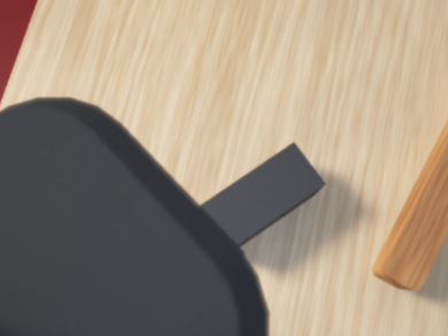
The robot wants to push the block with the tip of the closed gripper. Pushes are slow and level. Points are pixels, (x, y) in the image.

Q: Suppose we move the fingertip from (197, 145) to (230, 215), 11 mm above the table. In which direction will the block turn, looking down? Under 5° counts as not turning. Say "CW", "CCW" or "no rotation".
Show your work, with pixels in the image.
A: In the image, it goes mostly down.
The center of mass is at (259, 201).
The push's line passes left of the center of mass.
Pushing down, left of the center of mass, turns it counterclockwise.
Answer: CCW
